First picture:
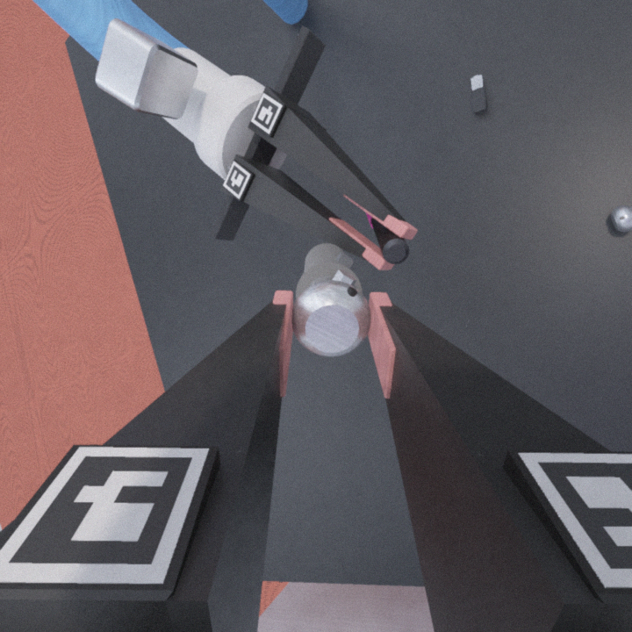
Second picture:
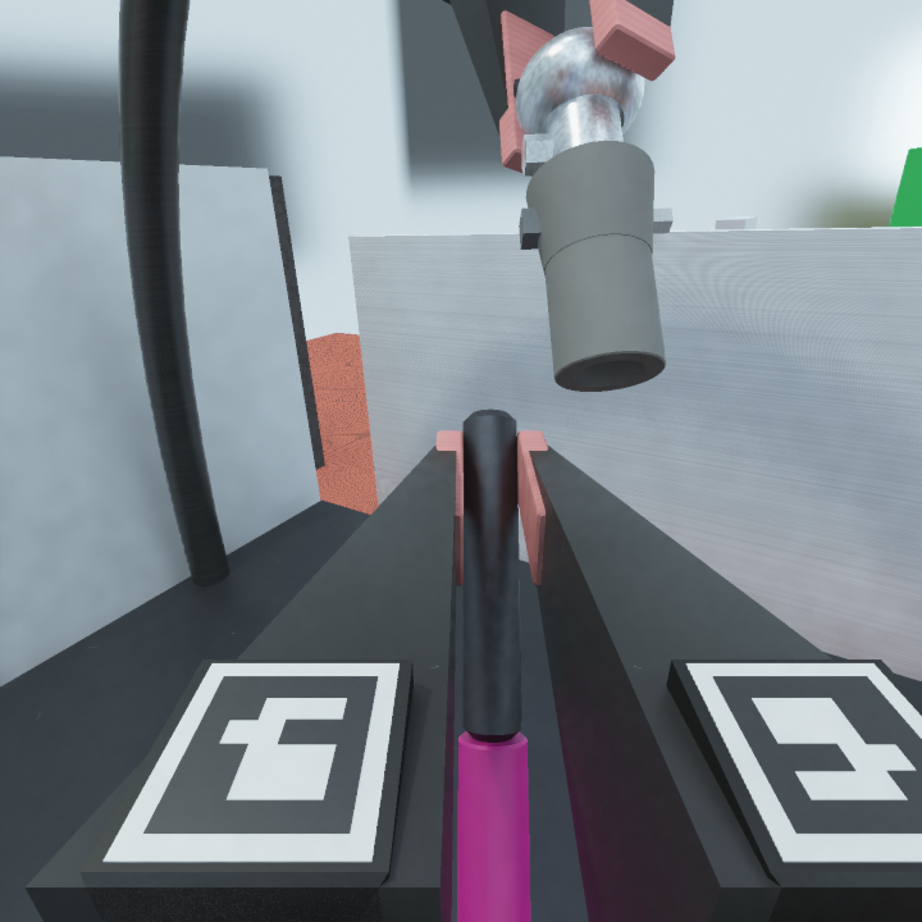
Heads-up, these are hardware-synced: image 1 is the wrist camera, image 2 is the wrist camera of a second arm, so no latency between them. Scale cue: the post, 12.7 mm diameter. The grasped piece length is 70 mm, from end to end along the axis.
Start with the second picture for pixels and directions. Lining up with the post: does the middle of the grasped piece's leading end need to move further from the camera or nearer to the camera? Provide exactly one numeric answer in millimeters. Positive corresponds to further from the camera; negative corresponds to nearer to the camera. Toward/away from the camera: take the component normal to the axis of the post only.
22.5
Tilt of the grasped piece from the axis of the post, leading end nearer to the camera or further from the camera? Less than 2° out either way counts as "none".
none
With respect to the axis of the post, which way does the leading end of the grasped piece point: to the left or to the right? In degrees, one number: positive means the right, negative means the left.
3
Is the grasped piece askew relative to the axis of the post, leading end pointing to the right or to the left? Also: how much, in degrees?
Right, 3°
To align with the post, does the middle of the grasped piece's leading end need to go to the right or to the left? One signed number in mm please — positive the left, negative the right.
25.1
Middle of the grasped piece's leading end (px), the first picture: (326, 264)
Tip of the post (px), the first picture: (396, 253)
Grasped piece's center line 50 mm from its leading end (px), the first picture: (329, 304)
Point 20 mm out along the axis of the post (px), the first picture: (403, 266)
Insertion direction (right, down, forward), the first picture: [0.04, -0.45, 0.89]
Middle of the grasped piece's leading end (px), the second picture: (609, 374)
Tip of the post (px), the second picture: (489, 414)
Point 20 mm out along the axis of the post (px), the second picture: (489, 334)
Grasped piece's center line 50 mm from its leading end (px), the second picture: (584, 148)
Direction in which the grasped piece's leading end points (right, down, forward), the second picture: [0.05, 0.98, -0.20]
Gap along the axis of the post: 0.7 mm
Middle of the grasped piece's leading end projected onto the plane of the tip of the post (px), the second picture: (609, 378)
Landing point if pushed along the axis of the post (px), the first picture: (326, 263)
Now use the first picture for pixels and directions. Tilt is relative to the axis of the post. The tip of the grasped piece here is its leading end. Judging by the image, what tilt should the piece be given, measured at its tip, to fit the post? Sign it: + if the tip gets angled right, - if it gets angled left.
3°
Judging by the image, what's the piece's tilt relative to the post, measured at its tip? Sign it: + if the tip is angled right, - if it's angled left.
-3°
